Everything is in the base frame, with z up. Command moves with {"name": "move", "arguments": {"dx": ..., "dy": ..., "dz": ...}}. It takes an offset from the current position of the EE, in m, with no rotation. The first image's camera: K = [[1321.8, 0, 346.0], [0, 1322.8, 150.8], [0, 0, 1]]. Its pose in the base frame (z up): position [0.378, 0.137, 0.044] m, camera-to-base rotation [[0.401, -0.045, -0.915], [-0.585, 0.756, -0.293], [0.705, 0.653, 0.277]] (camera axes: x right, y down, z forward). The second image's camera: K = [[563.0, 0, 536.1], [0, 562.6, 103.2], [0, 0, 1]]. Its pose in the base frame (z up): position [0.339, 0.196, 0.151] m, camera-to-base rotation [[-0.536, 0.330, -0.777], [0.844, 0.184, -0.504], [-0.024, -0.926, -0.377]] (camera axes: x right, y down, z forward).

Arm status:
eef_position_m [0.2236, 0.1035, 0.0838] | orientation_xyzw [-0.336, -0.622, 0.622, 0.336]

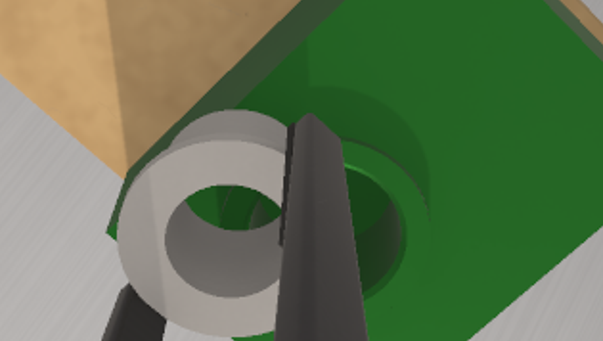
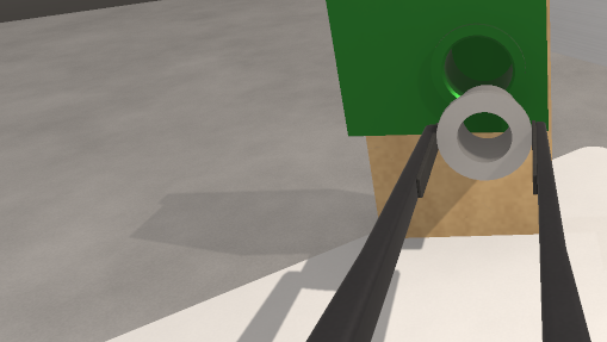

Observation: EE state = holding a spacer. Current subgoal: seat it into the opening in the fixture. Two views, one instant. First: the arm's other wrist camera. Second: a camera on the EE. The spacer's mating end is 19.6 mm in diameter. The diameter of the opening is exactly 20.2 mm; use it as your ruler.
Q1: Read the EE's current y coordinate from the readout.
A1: 0.1035 m

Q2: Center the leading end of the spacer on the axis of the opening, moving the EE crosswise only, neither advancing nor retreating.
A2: {"name": "move", "arguments": {"dx": 0.0010, "dy": -0.0015, "dz": 0.0141}}

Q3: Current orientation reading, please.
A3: [-0.336, -0.622, 0.622, 0.336]
